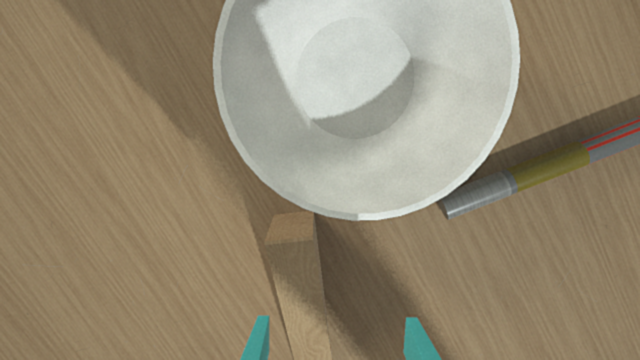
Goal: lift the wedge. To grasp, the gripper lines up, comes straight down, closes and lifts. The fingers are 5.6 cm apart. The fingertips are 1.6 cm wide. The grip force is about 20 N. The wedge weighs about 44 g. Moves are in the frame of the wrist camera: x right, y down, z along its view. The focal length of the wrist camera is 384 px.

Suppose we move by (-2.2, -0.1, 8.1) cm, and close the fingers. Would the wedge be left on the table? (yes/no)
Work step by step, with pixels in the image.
Open fingertips: (252, 279) and (341, 281)
Their height above the table: 1.6 cm
Way in: clear.
The fingers overlap it by 2.0 cm from their tips.
Width at the pads: 2.7 cm
Once gripped, the pads press on it about 5° from head-on.
Weight: about 44 g
Center of mass: (300, 280), 0.1 cm horizontally from the middle of where it's gripped
The pads can hold that.
Answer: no
